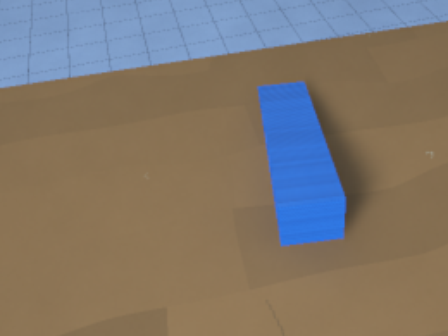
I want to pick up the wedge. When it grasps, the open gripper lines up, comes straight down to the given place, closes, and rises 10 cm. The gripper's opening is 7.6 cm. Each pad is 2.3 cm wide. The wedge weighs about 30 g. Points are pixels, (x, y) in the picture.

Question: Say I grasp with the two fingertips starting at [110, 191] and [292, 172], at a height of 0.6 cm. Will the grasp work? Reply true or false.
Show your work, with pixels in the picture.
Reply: Way in: a finger hits the wedge at [313, 169].
Answer: false
